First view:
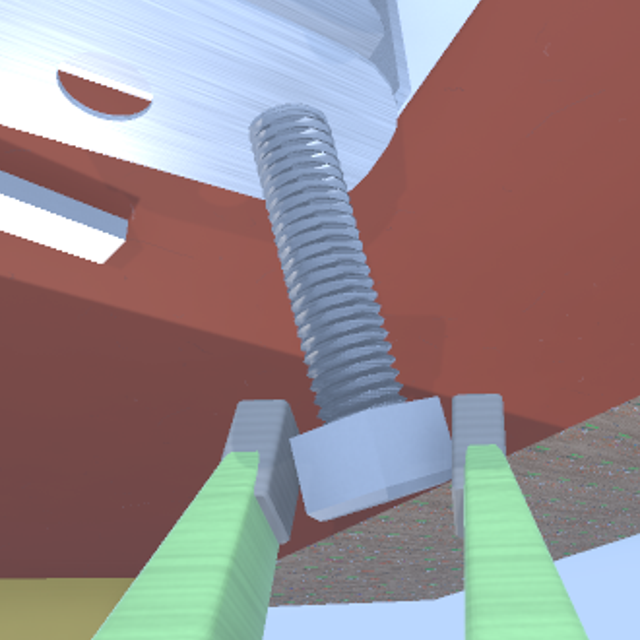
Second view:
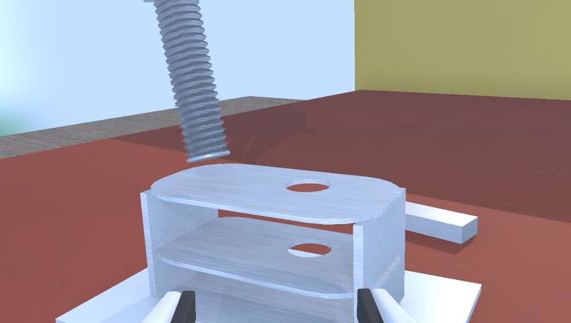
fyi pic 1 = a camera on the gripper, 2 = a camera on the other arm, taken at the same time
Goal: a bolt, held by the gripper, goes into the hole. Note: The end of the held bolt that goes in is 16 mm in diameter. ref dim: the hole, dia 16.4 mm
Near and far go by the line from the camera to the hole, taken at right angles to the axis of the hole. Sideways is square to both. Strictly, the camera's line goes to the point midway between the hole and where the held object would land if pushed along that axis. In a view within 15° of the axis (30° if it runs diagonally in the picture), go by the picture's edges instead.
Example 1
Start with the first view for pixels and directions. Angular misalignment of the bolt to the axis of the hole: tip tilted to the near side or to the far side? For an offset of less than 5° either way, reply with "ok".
near side
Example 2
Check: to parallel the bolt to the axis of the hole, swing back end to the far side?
no
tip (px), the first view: (288,126)
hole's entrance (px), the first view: (106,88)
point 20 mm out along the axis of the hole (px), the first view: (91,162)
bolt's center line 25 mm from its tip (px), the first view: (318,238)
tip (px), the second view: (209,158)
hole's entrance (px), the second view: (307,185)
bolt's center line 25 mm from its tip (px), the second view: (194,89)
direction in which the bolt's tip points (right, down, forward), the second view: [0.21, 0.98, -0.02]
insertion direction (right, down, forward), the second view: [0.04, 0.97, 0.23]
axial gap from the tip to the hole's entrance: 10.6 mm
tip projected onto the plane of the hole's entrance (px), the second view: (211,187)
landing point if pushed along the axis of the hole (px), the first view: (288,90)
